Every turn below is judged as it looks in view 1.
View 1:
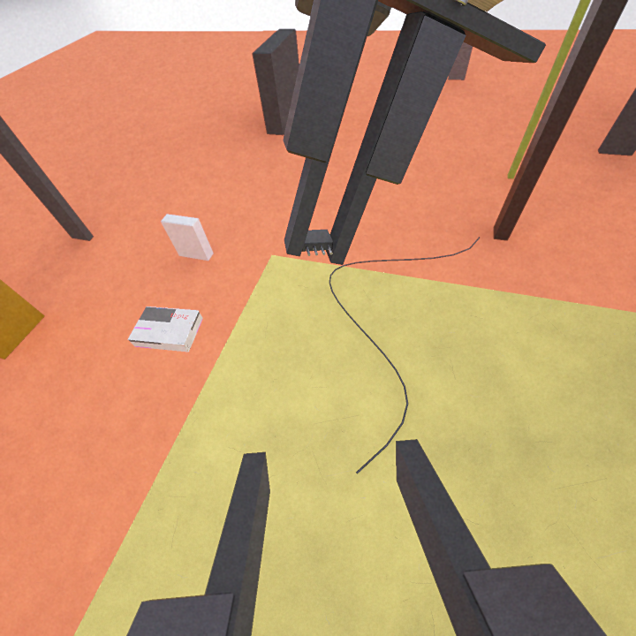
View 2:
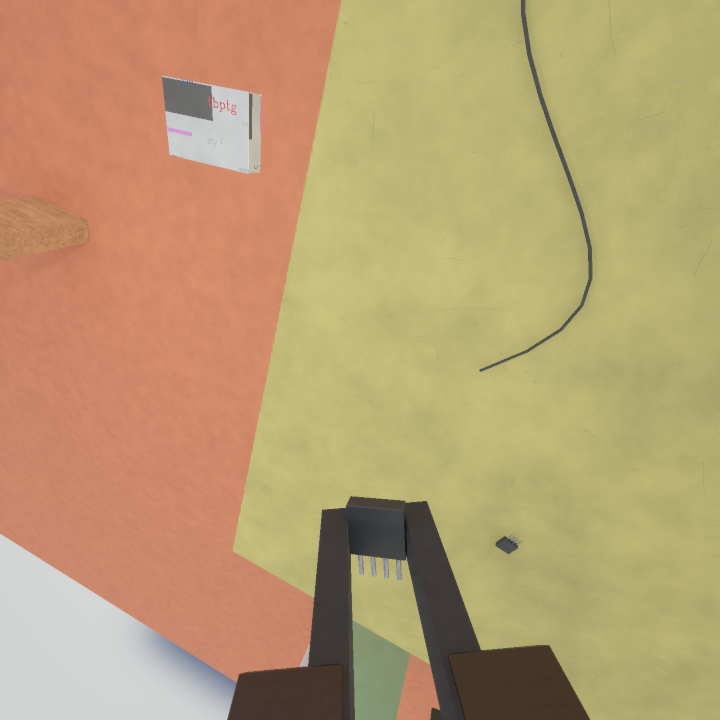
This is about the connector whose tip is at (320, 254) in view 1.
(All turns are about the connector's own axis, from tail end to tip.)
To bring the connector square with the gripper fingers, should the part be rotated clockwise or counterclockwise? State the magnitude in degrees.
Clockwise, 16°

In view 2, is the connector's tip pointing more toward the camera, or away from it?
Away
